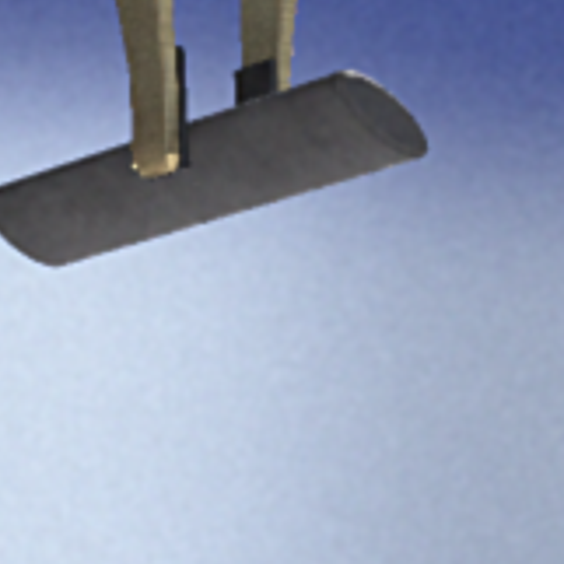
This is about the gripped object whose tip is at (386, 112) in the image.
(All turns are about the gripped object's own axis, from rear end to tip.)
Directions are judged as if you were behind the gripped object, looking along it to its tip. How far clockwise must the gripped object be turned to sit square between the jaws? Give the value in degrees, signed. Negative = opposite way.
30.8
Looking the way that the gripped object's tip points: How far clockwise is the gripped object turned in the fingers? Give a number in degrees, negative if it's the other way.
-30.8
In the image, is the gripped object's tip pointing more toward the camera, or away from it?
toward
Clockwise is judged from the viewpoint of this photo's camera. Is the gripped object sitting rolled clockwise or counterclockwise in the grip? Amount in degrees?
clockwise, 30.8°
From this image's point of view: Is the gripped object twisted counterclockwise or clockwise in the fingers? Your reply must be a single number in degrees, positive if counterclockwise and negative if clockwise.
-30.8
